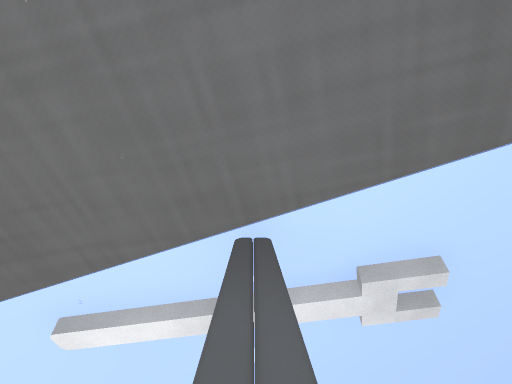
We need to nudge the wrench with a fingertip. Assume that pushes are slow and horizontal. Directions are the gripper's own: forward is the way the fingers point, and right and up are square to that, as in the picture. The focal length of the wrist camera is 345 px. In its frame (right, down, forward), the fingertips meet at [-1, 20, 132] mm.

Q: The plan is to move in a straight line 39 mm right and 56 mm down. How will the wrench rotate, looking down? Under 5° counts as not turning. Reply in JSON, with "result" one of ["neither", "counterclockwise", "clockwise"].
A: {"result": "clockwise"}

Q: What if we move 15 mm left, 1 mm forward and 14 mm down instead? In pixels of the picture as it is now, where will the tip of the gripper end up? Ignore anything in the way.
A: [217, 266]

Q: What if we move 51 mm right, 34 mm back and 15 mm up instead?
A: [435, 293]
